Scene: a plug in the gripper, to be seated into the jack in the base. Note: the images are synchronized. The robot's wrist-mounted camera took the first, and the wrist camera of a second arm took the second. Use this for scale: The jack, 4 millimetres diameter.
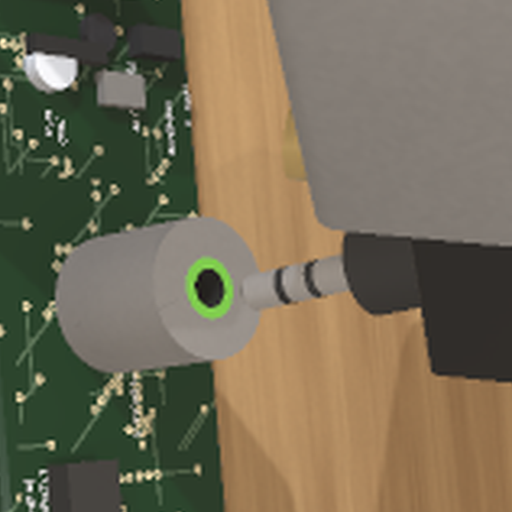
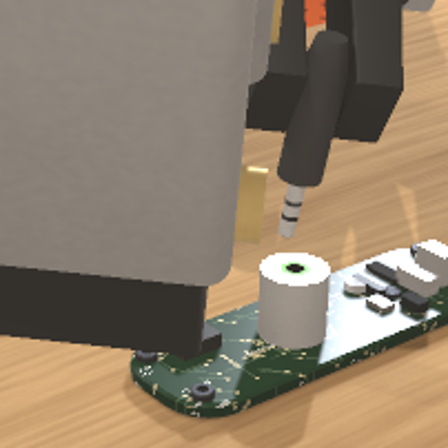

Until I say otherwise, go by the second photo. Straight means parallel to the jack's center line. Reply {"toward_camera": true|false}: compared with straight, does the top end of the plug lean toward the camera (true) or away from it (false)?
{"toward_camera": true}
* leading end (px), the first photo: [249, 293]
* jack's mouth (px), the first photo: [209, 288]
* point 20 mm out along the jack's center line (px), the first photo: [357, 262]
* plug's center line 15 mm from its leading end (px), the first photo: [379, 264]
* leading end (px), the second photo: [285, 234]
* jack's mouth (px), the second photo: [295, 268]
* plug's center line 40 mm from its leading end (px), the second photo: [326, 59]
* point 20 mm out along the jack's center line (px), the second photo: [299, 180]
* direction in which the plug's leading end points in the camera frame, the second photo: [-0.14, 0.86, 0.49]
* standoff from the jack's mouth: 7.5 mm
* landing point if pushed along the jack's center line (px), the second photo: [283, 267]
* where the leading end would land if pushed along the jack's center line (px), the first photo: [196, 302]
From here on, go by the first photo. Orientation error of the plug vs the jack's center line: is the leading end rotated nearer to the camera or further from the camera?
nearer
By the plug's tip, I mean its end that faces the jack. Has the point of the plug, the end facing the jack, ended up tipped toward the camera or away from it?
Toward the camera
